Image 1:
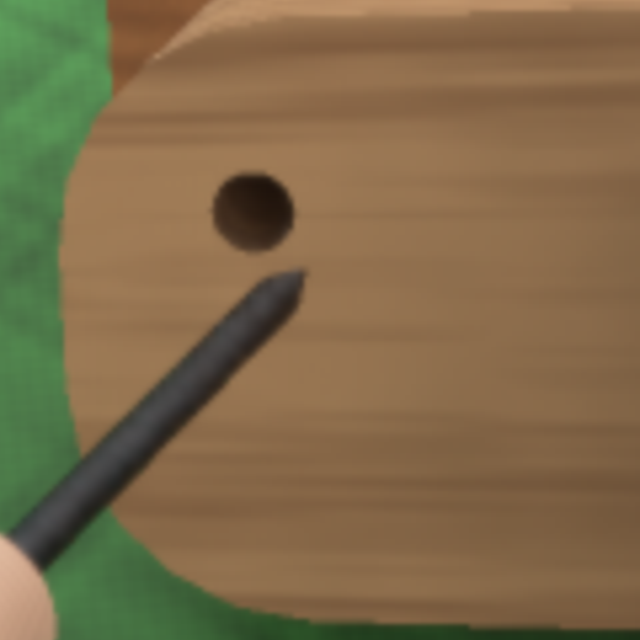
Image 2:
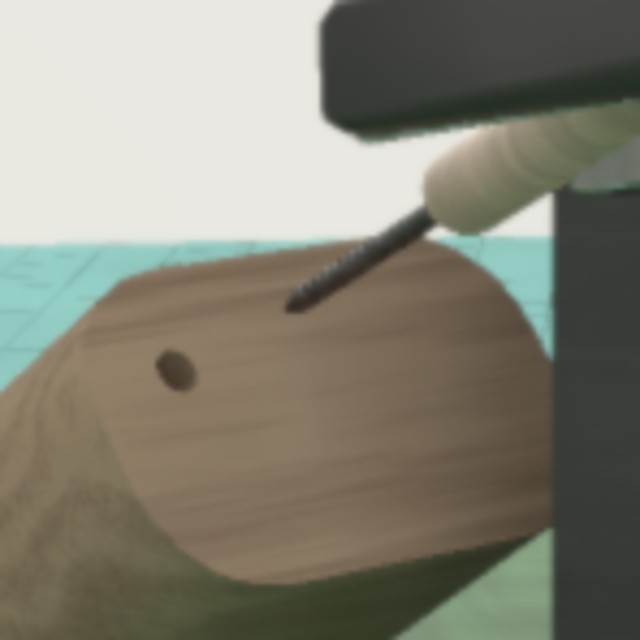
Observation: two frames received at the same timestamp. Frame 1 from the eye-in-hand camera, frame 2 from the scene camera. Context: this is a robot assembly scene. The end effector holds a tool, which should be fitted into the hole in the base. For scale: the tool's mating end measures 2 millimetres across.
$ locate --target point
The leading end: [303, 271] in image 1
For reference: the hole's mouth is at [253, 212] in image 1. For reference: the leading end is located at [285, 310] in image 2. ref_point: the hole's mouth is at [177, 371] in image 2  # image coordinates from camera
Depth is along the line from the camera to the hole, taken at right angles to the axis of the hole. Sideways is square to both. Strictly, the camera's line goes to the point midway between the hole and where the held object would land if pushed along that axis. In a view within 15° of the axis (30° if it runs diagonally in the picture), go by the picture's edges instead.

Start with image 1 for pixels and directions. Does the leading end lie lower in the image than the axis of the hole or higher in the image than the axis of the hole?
lower

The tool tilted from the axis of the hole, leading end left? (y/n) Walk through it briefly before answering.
Leading end at [303, 271]
20 mm back along its center line: [123, 453]
If it were straight, that would be at [259, 365]
The difference has a component of 138.5 px left
At about 25.49 px/mm, that's 138.5 / 25.49 = 5.4 mm
Its tail end leans asin(5.4 / 20) = 16° that way, so its leading end points right
Answer: no

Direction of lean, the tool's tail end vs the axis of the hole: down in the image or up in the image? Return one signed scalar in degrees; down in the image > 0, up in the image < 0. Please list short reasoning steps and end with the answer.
Leading end at [303, 271]
20 mm back along its center line: [123, 453]
If it were straight, that would be at [259, 365]
The difference has a component of 104.1 px down in the image
At about 24.76 px/mm, that's 104.1 / 24.76 = 4.2 mm
Its tail end leans asin(4.2 / 20) = 12° that way, so its leading end points up in the image
Answer: 12
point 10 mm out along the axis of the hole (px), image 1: [231, 249]
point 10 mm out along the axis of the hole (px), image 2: [243, 312]
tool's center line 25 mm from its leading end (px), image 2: [414, 225]
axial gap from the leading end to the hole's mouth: 11.0 mm
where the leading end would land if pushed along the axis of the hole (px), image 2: [211, 375]
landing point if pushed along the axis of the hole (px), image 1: [322, 229]

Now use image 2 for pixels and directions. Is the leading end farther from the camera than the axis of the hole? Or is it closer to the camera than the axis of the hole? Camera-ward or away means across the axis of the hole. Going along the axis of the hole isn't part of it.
farther

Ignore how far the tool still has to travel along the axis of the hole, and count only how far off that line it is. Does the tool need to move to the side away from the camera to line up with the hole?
No
